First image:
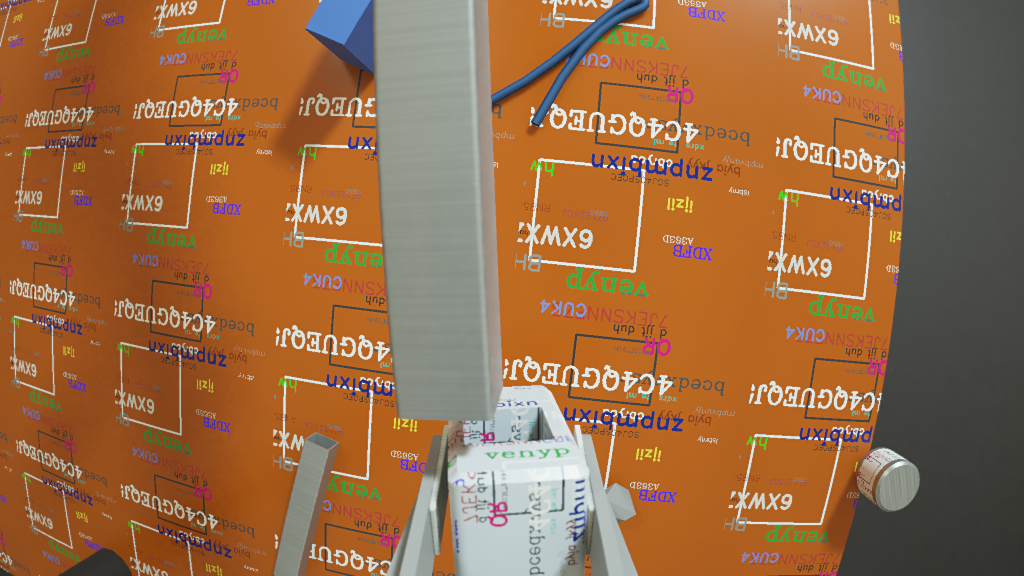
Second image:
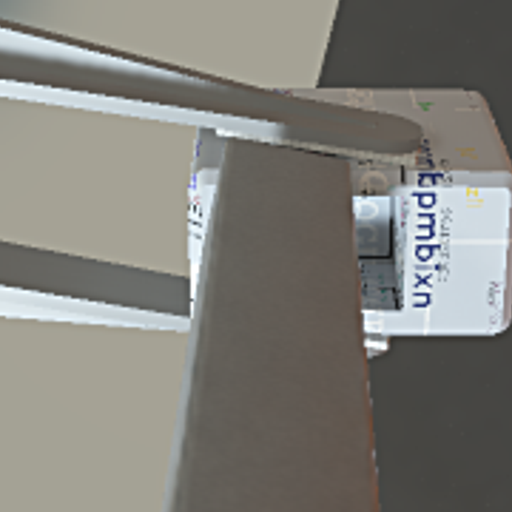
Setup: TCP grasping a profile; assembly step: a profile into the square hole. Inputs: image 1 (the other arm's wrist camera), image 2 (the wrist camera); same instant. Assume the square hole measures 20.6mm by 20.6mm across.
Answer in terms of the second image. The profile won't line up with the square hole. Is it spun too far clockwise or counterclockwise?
It's spun 11.5° too far clockwise.

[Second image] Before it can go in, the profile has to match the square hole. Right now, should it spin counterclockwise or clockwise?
counterclockwise

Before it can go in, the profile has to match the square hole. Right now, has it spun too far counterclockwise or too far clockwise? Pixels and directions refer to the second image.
clockwise

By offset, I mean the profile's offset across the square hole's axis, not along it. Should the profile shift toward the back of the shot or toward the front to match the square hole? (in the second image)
Toward the back

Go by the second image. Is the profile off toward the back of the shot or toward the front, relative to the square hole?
Toward the front

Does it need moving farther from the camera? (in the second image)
Yes.

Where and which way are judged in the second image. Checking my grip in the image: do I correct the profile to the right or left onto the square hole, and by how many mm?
Right, 10.4 mm
